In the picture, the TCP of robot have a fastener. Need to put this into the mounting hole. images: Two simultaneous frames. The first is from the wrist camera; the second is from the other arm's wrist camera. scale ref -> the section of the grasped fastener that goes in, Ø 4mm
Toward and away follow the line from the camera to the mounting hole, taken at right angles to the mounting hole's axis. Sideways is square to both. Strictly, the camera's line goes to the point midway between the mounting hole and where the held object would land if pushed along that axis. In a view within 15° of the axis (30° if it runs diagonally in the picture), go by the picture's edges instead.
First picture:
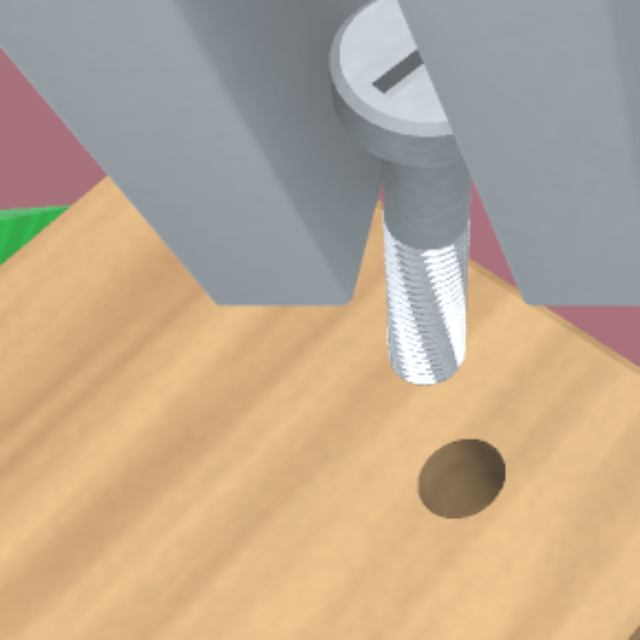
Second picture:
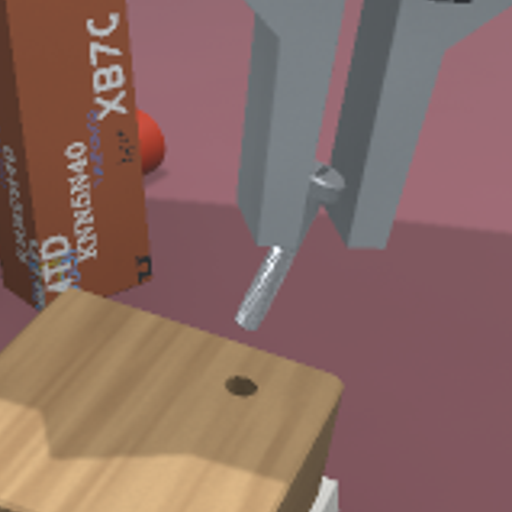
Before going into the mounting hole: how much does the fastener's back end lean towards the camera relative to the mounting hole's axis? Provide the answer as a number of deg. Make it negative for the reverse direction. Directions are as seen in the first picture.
+9
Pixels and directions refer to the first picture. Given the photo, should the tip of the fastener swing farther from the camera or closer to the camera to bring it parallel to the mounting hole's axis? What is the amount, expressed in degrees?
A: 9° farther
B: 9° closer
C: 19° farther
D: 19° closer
B
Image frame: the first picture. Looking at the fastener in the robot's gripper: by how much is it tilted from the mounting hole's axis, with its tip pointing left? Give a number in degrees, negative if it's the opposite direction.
+12
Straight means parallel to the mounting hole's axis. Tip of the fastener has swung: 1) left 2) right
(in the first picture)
1
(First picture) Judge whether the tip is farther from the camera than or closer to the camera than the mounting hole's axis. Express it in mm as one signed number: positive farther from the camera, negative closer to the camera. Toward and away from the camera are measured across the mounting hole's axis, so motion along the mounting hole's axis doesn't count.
+2
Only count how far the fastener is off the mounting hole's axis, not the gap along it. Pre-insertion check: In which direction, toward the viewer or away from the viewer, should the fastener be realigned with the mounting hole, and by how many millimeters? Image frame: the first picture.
Toward the viewer, 2 mm
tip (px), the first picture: (427, 354)
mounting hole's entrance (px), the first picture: (461, 478)
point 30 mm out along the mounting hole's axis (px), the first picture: (287, 180)
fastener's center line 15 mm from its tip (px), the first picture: (427, 207)
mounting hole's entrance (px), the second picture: (240, 386)
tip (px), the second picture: (246, 323)
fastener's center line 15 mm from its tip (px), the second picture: (288, 240)
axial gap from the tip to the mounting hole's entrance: 10 mm
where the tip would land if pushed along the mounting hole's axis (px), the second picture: (236, 375)
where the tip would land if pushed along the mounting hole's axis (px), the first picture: (470, 433)
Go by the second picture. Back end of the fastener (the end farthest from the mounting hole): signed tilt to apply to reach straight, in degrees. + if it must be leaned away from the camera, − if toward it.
-4°
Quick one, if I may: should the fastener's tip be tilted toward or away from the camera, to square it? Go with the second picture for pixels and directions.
Away
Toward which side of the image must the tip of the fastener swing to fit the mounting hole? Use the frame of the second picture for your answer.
Right
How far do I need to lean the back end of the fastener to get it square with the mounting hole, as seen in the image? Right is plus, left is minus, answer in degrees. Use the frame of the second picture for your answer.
-15°
